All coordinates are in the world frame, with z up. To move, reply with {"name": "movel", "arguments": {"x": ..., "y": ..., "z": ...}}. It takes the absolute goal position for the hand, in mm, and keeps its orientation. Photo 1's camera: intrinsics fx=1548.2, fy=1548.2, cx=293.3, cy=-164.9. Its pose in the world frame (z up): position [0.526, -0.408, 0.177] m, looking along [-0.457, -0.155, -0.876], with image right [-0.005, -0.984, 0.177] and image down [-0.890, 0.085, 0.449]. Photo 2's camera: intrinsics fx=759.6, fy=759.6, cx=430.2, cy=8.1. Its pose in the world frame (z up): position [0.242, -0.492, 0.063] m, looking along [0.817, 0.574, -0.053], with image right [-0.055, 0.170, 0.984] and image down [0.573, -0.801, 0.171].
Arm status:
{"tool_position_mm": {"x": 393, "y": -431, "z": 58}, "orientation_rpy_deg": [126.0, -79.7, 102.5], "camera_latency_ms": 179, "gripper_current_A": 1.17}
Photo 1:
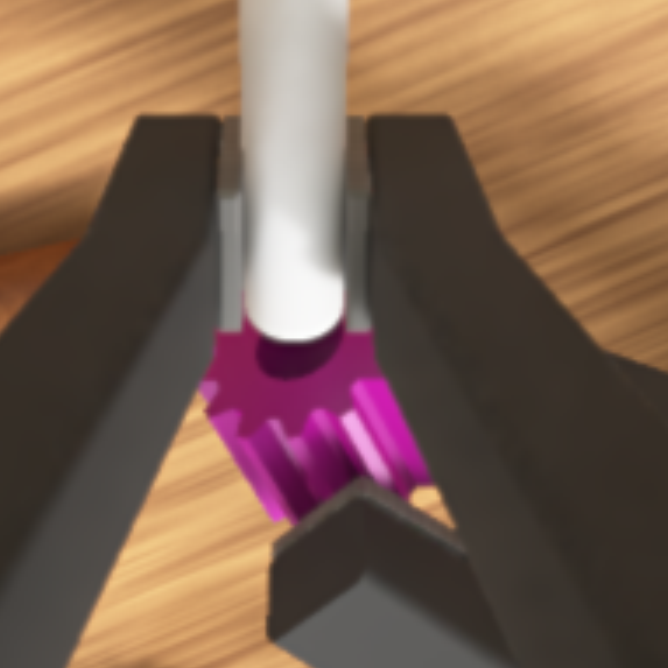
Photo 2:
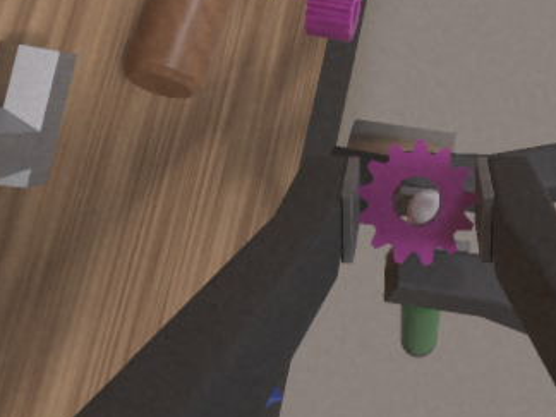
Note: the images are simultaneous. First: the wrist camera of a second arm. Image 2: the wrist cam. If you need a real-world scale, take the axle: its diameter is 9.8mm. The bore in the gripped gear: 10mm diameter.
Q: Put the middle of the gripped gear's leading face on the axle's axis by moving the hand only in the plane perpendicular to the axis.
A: {"name": "movel", "arguments": {"x": 393, "y": -430, "z": 61}}
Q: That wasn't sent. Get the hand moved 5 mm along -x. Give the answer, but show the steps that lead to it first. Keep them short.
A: Now at {"x": 393, "y": -431, "z": 58}
Move by {"x": -5, "y": 0, "z": 0}
x: 393 - 5 = 388
y: -431 + 0 = -431
z: 58 + 0 = 58
Answer: {"name": "movel", "arguments": {"x": 388, "y": -431, "z": 58}}
